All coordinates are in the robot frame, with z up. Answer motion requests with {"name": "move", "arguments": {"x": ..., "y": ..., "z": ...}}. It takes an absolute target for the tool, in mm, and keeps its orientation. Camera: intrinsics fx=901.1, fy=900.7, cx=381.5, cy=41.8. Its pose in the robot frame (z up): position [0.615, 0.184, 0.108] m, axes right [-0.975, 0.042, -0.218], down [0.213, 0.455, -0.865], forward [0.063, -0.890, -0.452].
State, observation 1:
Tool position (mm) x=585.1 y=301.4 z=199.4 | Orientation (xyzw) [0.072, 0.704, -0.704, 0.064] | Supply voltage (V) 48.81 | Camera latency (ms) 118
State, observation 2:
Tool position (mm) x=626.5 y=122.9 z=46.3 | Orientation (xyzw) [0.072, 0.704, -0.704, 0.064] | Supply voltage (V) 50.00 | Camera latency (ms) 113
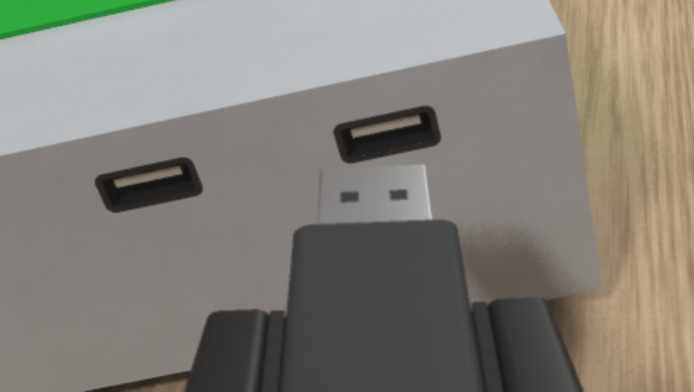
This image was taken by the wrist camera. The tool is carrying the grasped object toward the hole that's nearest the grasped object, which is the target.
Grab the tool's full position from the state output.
x=626.5 y=122.9 z=46.3
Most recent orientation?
[0.072, 0.704, -0.704, 0.064]
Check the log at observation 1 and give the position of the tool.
x=585.1 y=301.4 z=199.4
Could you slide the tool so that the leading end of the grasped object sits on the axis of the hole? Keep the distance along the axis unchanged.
{"name": "move", "arguments": {"x": 625.5, "y": 122.9, "z": 39.2}}
